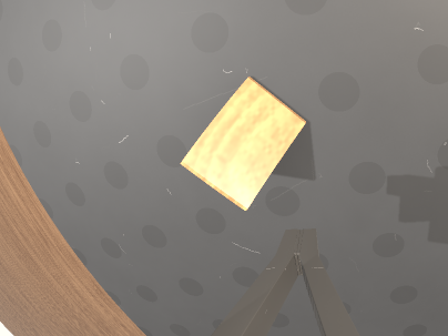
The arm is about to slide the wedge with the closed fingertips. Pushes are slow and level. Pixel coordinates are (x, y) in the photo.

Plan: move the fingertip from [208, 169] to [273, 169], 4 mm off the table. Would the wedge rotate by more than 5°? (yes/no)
yes
